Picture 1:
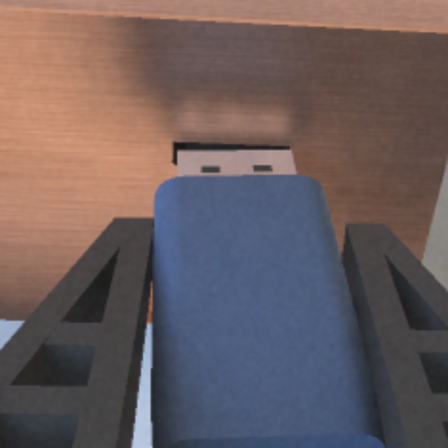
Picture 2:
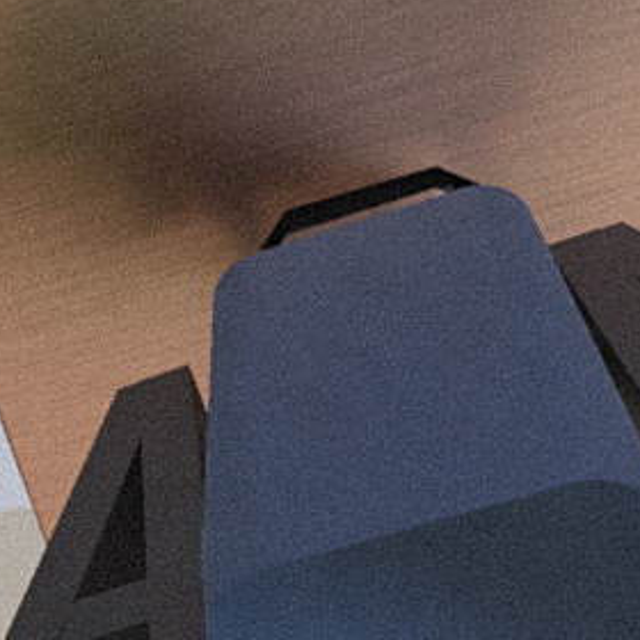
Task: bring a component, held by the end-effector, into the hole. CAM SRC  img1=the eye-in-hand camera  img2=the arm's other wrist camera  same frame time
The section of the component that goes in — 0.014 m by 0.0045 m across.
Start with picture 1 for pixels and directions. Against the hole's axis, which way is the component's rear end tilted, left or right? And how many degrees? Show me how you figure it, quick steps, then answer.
Tip at (233, 164)
30 mm back along its center line: (254, 340)
If it were straight, that would be at (243, 339)
The difference has a component of 10.4 px right
At about 10.48 px/mm, that's 10.4 / 10.48 = 1.0 mm
Its rear end leans asin(1.0 / 30) = 2° that way, so its tip points left
=> 2 deg right
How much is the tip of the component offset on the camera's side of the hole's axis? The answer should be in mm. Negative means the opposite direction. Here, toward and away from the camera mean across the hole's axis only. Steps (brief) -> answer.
Picture 1: tip at (233, 164), hole at (230, 161)
Picture 2: tip at (371, 242), hole at (371, 223)
Let g be the gap along the axis, d the offset away from picture 1's camera, and s the offset to the right in picture 1
s ≈ 0.4 mm
In picture 1 it looks 0.5 mm out along the axis: 0.55 g + 0.83 d = 0.5
In picture 2 it looks 1.2 mm out along the axis: 0.34 g - 0.94 d + 0.1 s = 1.2
Solving: g = 1.8 mm, d = -0.6 mm
=> 0.6
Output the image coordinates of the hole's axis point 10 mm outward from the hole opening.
(232, 208)
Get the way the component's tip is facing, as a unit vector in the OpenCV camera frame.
[-0.07, -0.59, 0.81]
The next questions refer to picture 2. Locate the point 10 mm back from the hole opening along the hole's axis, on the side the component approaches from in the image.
(388, 278)
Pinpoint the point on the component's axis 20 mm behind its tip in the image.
(397, 371)
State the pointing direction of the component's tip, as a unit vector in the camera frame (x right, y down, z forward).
[0.10, -0.26, 0.96]
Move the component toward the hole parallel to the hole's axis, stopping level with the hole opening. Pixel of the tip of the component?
(368, 233)
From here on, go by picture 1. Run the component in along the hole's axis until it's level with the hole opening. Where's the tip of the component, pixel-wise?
(233, 157)
